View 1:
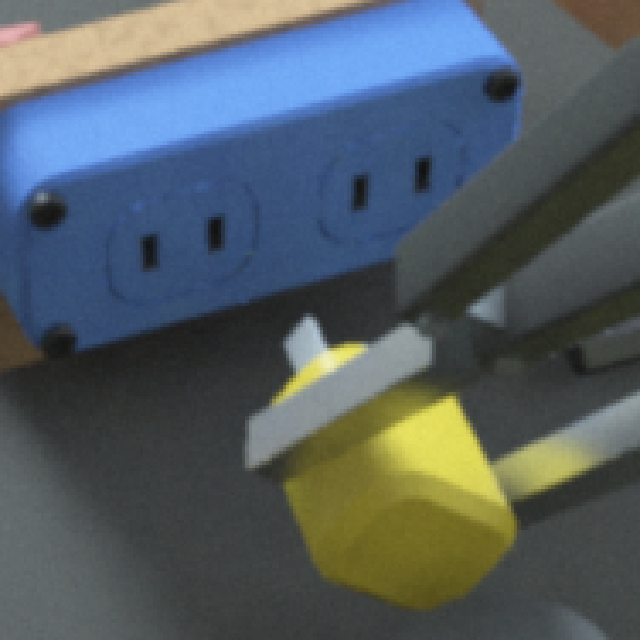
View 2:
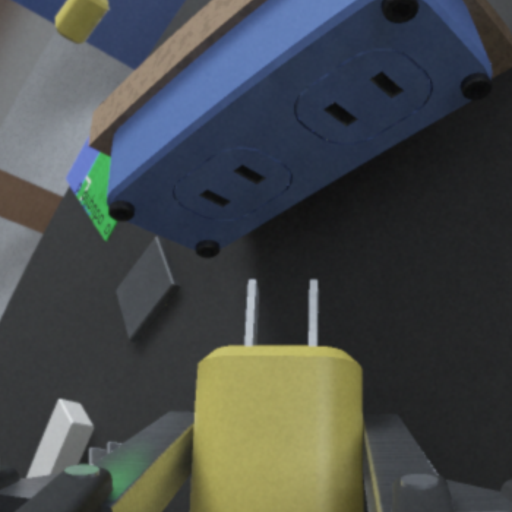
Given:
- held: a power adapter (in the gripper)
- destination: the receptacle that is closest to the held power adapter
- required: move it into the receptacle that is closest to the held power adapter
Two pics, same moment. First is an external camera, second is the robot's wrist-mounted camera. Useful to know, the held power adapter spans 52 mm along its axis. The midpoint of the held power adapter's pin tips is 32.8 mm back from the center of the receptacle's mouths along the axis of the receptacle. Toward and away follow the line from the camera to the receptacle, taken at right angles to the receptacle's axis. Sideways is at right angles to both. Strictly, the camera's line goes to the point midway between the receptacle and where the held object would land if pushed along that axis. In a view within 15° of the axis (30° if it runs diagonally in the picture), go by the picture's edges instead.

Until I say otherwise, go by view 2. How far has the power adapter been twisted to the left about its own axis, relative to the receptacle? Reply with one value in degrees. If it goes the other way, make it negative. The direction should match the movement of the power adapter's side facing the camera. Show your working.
Across its tip, its midline runs from [250, 284] to [317, 284]
Matched to the receptacle, that would run from [260, 293] to [309, 276]
So it's rolled about 39° to the right
Answer: -39
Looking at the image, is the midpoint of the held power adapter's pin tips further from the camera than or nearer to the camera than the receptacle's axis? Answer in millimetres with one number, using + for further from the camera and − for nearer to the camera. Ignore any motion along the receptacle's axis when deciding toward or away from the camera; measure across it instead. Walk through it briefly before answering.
View 2: tip at [283, 284], receptacle at [232, 186]
View 1: tip at [325, 343], receptacle at [182, 243]
Let g be the gap along the axis, d the offset away from view 2's camera, and s the offset to the right in view 2
s ≈ 10.4 mm
In view 2 it looks 21.0 mm out along the axis: 0.8 g + 0.6 d - 0.02 s = 21.0
In view 1 it looks 11.5 mm across the axis (right is positive): -0.92 d + 0.39 s = 11.5
Solving: g = 32.6 mm, d = -8.1 mm
Answer: -8.1
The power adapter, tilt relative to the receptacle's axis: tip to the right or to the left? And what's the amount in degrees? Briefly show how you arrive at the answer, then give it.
Tip at [283, 284]
30 mm back along its center line: [279, 425]
If it were straight, that would be at [297, 422]
The difference has a component of 17.8 px to the left
At about 5.18 px/mm, that's 17.8 / 5.18 = 3.4 mm
Its tail end leans asin(3.4 / 30) = 7° that way, so its tip points to the right
Answer: 7° right
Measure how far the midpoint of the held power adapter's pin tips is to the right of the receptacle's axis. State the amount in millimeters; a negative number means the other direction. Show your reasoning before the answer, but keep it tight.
Tip at [283, 284], receptacle at [232, 186]
Gap along the axis ≈ 32.8 mm
Pushed straight in, it lands at [273, 163]
Its miss has a component of 42.6 px to the right
Scale that way ≈ 4.11 px/mm
Offset = 42.6 / 4.11 = 10.4 mm
Answer: 10.4
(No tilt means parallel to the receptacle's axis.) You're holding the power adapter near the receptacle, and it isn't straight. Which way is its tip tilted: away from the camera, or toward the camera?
toward
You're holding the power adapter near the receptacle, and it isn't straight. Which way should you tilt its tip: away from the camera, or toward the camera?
away
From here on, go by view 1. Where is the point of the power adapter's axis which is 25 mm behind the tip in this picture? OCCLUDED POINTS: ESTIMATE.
[369, 440]
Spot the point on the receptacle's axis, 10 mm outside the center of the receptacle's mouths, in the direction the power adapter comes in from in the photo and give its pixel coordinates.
[204, 277]
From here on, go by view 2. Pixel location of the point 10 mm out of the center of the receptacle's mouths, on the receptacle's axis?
[233, 220]
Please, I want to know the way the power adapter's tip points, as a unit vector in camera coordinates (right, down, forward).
[0.00, -0.91, 0.41]
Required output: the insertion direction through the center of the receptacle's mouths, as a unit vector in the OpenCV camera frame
[-0.12, -0.87, 0.47]
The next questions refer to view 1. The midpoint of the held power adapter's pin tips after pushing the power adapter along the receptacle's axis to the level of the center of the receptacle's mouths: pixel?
[249, 230]
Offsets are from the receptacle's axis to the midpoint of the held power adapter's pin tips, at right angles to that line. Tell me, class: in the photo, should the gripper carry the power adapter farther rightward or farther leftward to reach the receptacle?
It should carry it farther leftward.
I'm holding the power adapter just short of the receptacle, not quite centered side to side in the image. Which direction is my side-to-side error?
Rightward.
